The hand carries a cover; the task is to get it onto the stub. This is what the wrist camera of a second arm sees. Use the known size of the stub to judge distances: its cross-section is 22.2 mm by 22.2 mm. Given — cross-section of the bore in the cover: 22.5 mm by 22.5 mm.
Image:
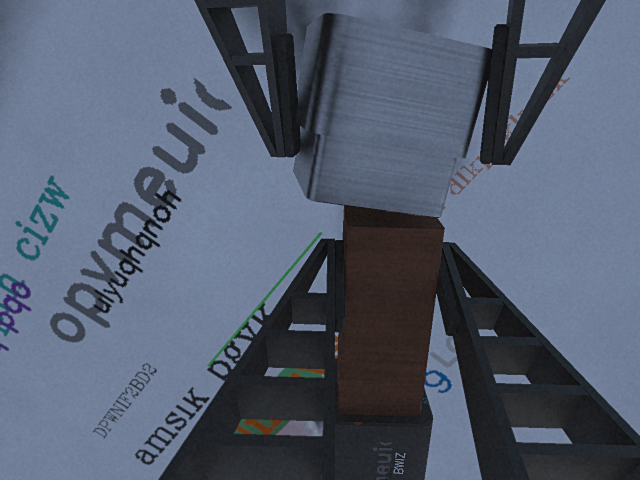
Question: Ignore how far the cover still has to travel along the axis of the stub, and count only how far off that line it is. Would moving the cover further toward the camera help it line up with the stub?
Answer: No
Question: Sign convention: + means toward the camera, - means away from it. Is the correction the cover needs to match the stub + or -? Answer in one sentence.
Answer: The correction is -.
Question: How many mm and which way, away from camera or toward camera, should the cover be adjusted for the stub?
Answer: 5.0 mm away from the camera.
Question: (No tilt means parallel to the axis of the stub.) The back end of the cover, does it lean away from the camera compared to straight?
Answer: Yes
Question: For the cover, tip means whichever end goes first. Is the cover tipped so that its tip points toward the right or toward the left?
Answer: Its tip points toward the left.
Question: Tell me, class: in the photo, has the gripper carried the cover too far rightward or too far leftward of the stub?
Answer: It has carried it too far leftward.
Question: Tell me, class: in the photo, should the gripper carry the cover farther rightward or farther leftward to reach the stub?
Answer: It should carry it farther rightward.
